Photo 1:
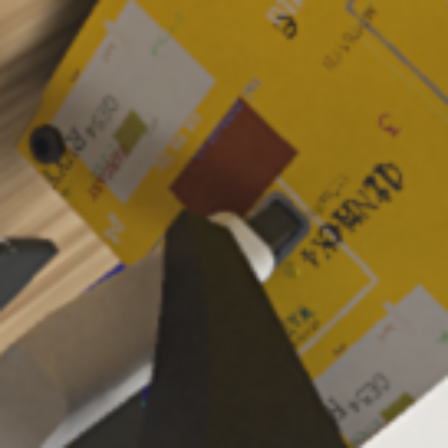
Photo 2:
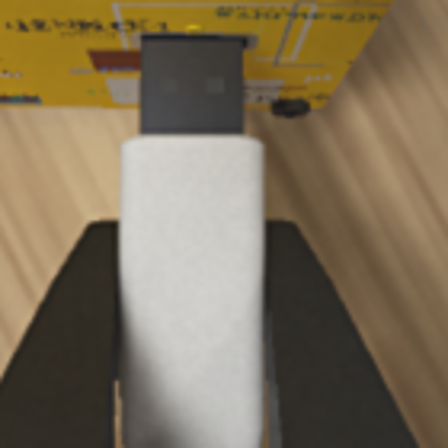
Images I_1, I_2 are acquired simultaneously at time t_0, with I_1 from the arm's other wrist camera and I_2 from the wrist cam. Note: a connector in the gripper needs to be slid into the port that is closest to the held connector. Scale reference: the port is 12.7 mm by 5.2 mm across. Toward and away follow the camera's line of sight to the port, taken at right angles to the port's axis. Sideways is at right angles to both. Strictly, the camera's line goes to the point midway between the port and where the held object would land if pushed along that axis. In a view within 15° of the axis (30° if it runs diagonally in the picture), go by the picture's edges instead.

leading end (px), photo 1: (263, 240)
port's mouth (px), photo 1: (263, 241)
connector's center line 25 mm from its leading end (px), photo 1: (161, 311)
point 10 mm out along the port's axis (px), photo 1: (226, 266)
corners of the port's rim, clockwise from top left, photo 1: (276, 196), (304, 225), (250, 284), (223, 256)
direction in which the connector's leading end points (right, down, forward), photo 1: [0.55, -0.29, 0.78]
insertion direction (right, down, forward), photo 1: [0.55, -0.28, 0.79]
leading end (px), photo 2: (191, 43)
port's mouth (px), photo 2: (194, 41)
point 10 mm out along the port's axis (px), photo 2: (193, 124)
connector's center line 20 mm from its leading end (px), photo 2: (191, 211)
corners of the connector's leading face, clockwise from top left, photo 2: (140, 37), (243, 37), (241, 48), (142, 48)
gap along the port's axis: 0.0002 m
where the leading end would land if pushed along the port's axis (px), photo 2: (192, 41)
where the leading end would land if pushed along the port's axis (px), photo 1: (264, 240)
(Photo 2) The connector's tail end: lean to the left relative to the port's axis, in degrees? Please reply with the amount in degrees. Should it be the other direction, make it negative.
-1
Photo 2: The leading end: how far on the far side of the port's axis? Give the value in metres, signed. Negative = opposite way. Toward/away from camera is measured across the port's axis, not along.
0.0000
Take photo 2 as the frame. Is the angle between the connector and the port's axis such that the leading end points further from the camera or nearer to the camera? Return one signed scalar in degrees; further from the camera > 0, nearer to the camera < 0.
0
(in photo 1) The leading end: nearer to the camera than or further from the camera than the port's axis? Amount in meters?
0.0003 m nearer
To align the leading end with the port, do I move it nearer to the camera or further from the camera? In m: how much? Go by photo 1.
0.0003 m further
